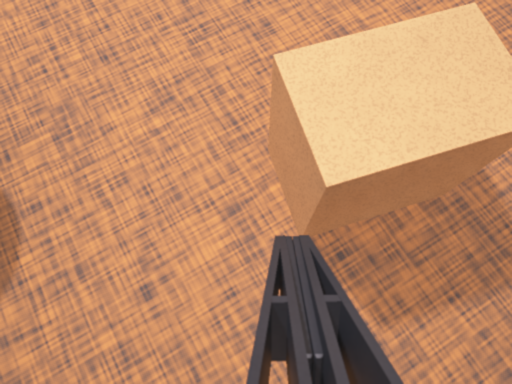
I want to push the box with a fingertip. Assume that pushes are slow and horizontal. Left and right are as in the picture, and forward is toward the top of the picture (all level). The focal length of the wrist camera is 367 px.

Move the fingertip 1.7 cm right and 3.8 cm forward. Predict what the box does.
It slides, and turns clockwise by about 25° (seen from above).
